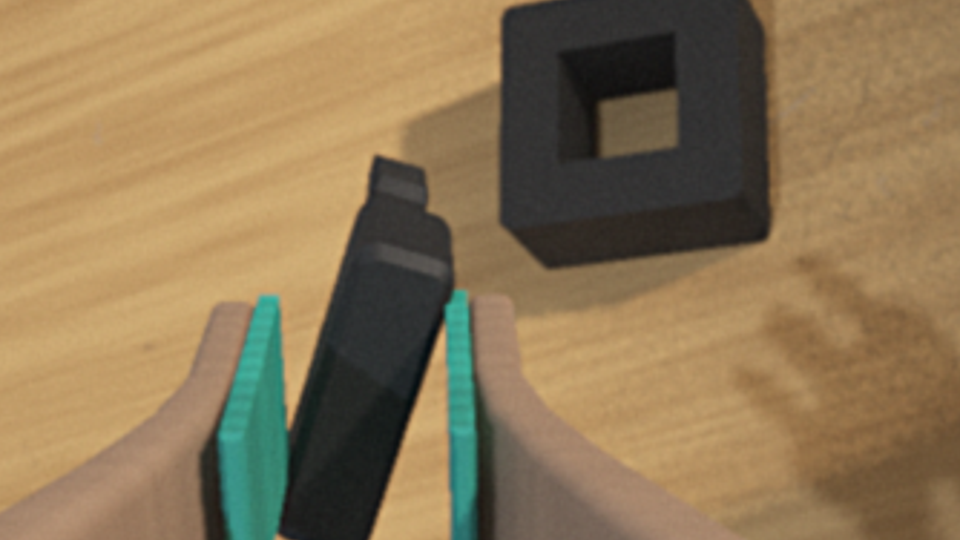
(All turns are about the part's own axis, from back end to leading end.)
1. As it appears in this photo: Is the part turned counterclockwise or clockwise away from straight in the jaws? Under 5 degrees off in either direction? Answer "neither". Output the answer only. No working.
Clockwise
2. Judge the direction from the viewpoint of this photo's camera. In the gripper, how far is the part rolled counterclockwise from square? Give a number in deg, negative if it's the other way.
-19
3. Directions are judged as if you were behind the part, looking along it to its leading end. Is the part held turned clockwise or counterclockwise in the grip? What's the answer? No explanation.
Clockwise
